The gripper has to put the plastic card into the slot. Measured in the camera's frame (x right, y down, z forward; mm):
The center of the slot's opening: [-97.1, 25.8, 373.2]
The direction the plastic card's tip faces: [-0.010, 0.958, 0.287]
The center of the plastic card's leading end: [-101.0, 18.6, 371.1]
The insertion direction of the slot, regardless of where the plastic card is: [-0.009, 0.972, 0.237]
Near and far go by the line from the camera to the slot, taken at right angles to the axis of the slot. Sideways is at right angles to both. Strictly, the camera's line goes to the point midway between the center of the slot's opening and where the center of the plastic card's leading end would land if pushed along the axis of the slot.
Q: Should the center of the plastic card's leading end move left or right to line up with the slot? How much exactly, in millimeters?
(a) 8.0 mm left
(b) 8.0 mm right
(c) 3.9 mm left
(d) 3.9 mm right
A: d

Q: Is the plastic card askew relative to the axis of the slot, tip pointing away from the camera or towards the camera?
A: away

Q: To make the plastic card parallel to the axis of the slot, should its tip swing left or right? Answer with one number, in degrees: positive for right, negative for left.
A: -1
